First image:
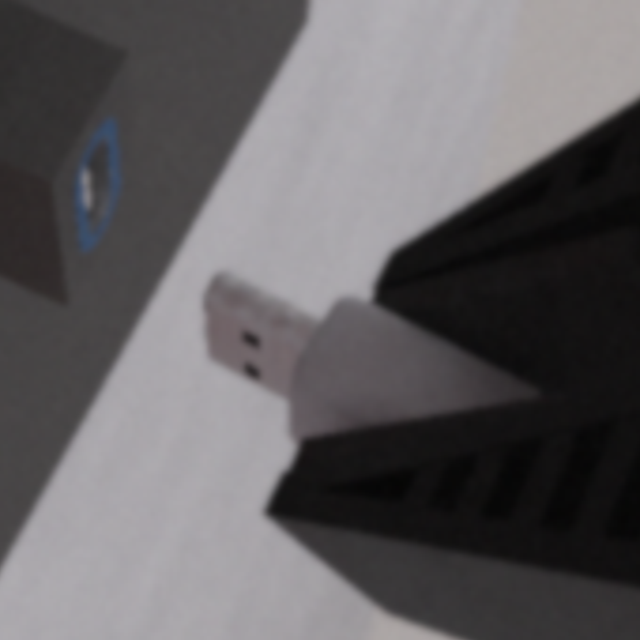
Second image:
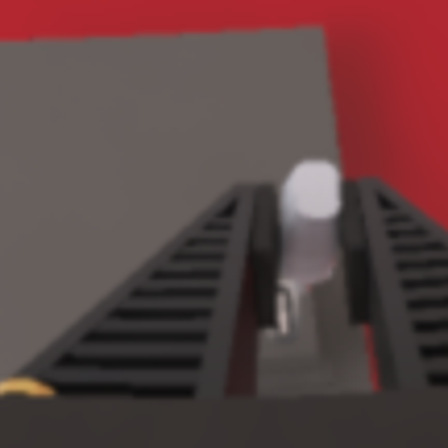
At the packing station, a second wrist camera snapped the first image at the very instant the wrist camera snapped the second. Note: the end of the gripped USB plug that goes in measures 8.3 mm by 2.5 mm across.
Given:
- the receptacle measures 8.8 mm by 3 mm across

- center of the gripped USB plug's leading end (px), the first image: (214, 314)
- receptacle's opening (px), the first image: (97, 186)
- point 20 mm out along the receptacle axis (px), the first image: (408, 328)
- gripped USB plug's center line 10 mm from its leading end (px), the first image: (361, 391)
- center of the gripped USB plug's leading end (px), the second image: (300, 268)
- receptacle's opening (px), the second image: (282, 311)
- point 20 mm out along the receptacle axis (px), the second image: (277, 250)
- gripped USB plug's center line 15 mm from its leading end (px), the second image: (309, 225)
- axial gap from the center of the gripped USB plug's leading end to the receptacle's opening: 9.1 mm
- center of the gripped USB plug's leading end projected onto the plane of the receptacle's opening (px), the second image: (302, 295)
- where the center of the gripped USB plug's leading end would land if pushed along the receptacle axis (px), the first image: (74, 250)
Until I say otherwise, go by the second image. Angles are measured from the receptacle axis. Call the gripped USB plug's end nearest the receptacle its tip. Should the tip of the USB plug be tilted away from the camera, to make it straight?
No
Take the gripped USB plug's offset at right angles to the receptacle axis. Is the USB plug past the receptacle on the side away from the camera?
Yes
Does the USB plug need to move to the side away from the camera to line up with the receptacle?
No
